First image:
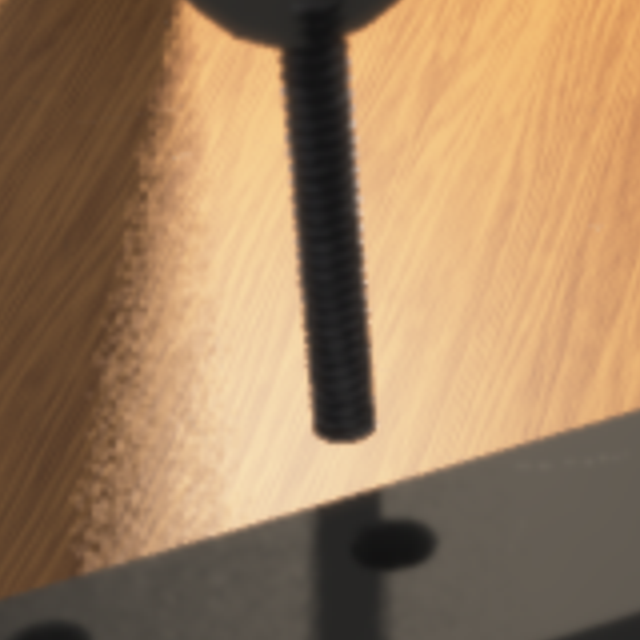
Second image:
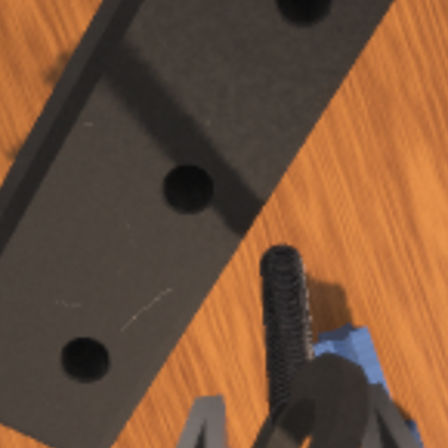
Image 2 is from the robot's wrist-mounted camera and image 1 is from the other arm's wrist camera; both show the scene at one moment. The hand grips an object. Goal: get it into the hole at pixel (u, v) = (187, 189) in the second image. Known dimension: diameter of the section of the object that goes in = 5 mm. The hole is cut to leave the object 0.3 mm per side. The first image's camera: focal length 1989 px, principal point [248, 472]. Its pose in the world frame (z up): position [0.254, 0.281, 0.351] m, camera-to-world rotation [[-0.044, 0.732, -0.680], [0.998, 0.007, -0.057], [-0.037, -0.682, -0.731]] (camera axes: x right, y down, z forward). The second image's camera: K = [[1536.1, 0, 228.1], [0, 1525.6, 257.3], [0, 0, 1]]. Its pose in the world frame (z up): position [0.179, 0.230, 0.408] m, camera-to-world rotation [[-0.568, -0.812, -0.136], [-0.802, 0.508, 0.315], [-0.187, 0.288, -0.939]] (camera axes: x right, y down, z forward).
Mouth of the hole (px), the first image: [392, 543]
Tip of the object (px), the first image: [344, 428]
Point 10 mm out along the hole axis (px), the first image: [384, 421]
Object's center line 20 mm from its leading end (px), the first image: [324, 183]
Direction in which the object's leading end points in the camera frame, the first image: [0.10, 0.83, 0.55]
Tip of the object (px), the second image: [281, 262]
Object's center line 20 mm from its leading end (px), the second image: [289, 348]
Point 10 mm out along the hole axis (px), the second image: [186, 226]
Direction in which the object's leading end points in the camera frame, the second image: [-0.01, -0.43, 0.90]
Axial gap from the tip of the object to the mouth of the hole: 1.4 mm
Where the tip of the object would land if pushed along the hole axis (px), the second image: [280, 257]
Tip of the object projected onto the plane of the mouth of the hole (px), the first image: [346, 444]
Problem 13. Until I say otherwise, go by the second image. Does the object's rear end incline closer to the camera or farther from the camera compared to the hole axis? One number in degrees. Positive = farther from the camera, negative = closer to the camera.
0
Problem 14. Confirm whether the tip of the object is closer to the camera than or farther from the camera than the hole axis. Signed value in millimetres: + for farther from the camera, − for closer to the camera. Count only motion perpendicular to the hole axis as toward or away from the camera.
8.7
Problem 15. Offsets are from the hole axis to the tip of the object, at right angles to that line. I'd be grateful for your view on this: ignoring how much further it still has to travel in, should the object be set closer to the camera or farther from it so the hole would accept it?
closer
